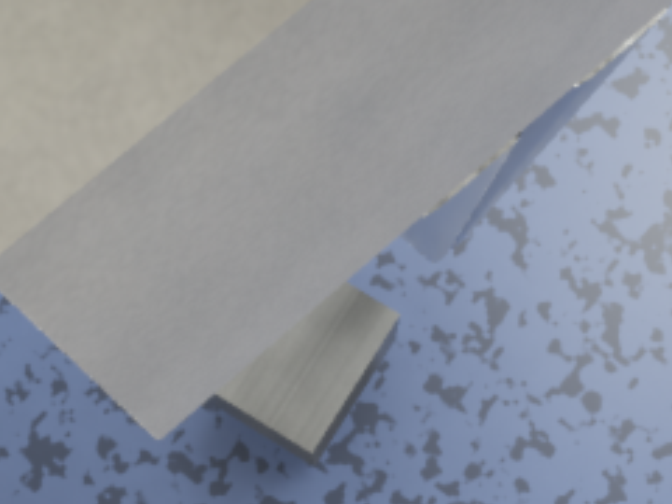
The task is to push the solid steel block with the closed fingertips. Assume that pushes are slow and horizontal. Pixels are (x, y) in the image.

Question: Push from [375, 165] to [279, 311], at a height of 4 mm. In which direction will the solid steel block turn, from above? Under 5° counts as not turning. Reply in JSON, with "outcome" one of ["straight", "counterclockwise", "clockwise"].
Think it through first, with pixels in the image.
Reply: In the image, it goes mostly down.
The center of mass is at [306, 363]. Projected to the push's height, it's at [307, 369].
The push's line passes left of the center of mass.
Pushing down, left of the center of mass, turns it counterclockwise.
Answer: {"outcome": "counterclockwise"}
